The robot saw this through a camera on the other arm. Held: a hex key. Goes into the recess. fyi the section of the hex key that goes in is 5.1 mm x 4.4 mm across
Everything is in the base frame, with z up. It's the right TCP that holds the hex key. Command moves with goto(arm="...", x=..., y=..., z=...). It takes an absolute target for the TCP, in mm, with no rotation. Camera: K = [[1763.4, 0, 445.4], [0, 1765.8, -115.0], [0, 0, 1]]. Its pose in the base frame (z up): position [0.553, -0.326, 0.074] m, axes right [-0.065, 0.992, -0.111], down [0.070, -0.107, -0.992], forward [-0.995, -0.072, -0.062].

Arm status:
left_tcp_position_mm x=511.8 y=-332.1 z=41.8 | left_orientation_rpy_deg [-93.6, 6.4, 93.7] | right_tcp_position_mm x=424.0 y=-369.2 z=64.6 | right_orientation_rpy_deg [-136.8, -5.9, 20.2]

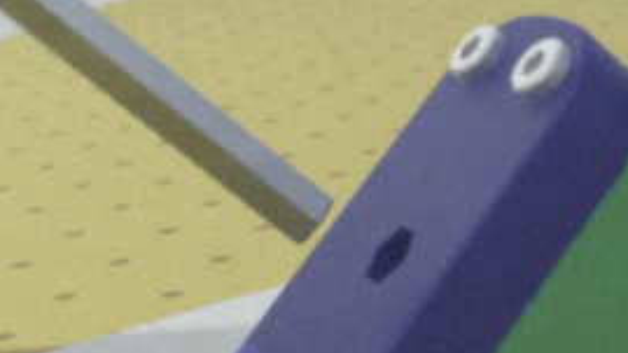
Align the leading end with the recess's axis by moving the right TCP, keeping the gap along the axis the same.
goto(arm="right", x=423.4, y=-368.1, z=65.7)
